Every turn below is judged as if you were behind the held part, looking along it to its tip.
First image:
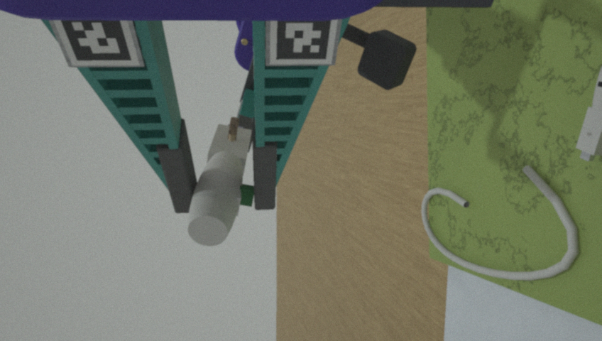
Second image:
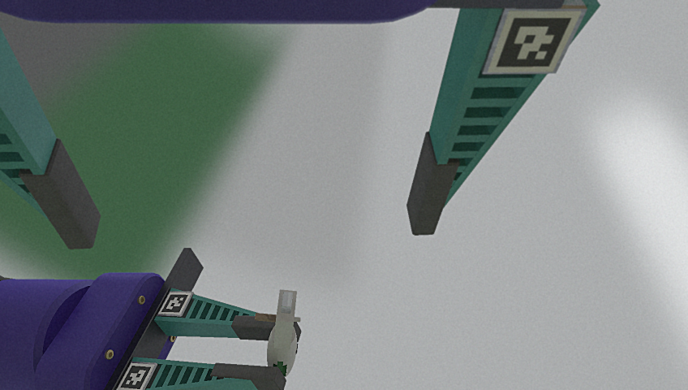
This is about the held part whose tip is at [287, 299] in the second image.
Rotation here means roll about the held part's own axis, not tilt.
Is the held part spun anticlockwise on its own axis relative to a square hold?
no

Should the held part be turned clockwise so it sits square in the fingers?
no
